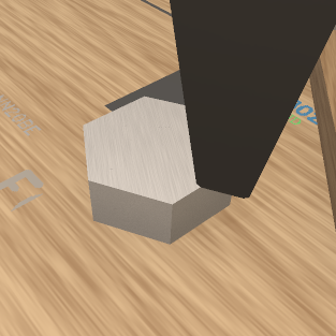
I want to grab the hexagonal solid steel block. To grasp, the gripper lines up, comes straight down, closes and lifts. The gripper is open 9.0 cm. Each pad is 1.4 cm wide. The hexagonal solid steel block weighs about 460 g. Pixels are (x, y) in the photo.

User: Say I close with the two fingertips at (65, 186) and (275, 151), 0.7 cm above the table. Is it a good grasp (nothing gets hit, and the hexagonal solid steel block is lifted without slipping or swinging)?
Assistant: Yes.
